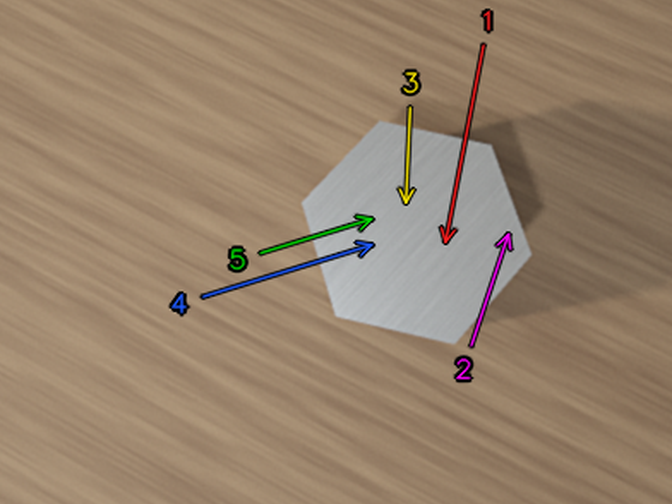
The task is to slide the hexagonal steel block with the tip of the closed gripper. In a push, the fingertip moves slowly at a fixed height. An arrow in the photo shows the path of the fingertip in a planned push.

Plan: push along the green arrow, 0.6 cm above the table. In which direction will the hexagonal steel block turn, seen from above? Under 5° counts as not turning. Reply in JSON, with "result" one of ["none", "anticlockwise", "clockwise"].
{"result": "clockwise"}
